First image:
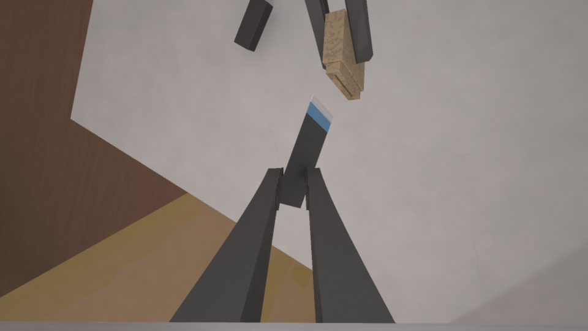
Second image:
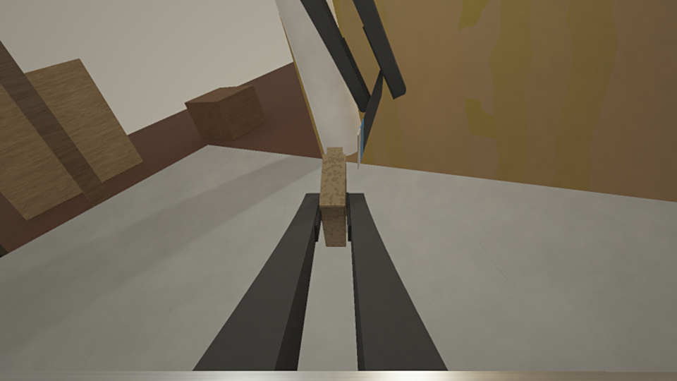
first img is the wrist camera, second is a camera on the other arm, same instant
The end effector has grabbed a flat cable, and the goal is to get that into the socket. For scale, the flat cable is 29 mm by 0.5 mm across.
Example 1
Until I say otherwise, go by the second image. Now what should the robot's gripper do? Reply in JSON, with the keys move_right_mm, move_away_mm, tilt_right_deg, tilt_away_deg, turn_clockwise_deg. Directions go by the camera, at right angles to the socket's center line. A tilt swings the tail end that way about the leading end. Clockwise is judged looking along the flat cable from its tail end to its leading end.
{"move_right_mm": -10.5, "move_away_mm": 1.9, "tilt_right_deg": -15, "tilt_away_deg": 5, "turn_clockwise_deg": 0}
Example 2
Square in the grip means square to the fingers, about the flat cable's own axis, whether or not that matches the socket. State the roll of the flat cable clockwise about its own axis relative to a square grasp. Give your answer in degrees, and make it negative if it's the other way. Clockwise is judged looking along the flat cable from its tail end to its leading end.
-28
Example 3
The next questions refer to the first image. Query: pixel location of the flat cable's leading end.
(323, 106)
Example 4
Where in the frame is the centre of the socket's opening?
(344, 87)
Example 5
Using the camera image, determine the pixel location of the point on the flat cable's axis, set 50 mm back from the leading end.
(292, 193)
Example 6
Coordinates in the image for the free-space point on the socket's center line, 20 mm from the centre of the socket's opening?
(342, 123)
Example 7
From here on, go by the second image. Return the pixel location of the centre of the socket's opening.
(336, 171)
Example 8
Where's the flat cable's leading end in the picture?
(357, 153)
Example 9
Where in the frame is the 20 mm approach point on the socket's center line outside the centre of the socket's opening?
(337, 140)
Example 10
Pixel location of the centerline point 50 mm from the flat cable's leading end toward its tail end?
(380, 84)
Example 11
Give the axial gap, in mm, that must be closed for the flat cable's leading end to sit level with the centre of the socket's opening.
9.9 mm
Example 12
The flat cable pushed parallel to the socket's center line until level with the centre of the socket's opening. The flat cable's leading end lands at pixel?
(358, 169)
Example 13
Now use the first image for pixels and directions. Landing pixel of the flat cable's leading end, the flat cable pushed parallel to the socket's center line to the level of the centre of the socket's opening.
(325, 89)
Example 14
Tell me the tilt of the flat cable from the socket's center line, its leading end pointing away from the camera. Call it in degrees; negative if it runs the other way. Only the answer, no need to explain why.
-1
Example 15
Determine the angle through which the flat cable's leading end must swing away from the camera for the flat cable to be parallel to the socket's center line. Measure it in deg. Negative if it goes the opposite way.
1
